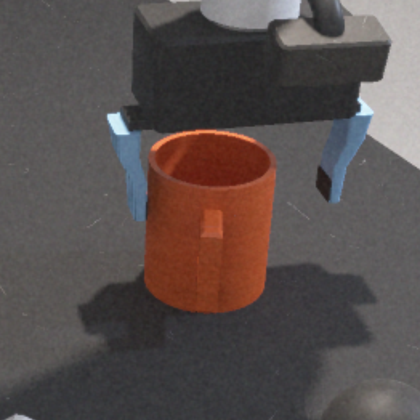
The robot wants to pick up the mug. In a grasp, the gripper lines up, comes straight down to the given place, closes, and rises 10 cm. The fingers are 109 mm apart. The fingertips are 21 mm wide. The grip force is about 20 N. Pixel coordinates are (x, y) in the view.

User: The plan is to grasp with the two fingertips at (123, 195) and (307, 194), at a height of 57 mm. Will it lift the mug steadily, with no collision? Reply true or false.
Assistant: true
